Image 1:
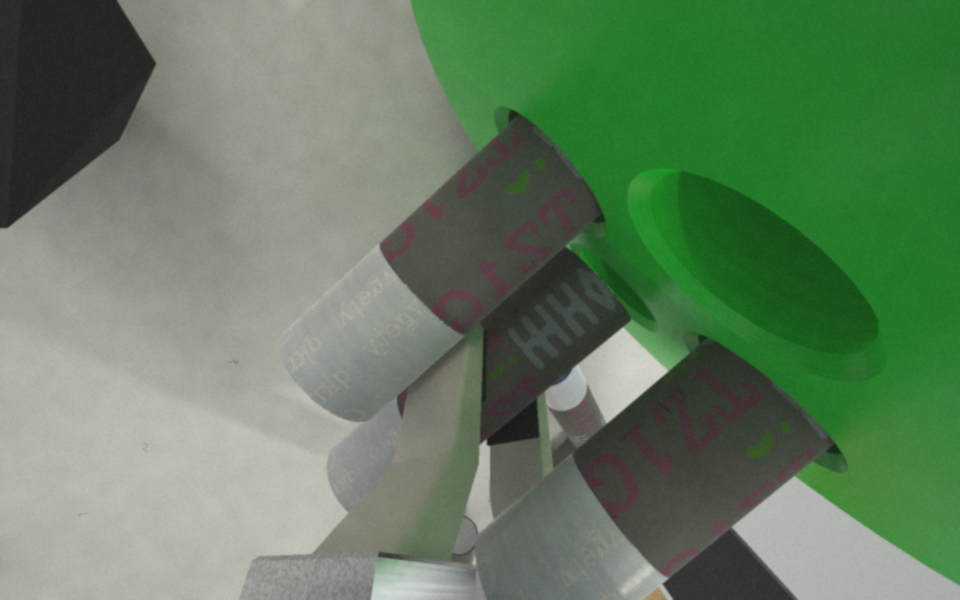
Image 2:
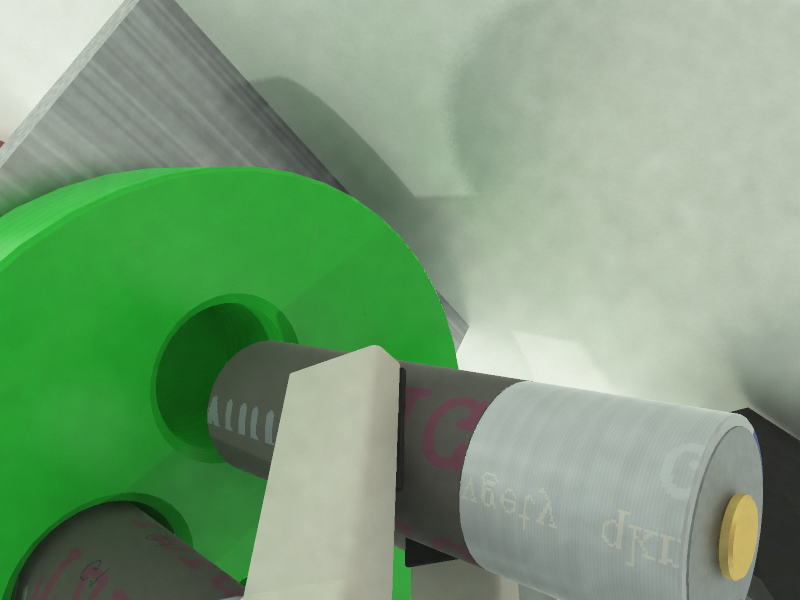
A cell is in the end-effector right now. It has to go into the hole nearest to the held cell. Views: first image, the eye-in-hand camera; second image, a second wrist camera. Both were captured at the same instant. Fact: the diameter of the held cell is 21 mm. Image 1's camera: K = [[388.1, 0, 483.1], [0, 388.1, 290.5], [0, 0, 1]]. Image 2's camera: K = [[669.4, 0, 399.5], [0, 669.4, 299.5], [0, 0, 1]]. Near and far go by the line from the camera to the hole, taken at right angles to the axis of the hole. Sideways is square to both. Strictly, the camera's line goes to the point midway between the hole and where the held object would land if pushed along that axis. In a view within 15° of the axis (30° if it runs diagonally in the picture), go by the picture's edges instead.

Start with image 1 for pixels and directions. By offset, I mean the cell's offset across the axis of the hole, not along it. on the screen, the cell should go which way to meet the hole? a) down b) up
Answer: a
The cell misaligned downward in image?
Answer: No
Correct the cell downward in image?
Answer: Yes
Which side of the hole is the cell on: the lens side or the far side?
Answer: the lens side
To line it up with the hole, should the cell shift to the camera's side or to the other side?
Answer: the other side
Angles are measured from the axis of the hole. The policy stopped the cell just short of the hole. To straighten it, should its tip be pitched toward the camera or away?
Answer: Its tip should be pitched away from the camera.
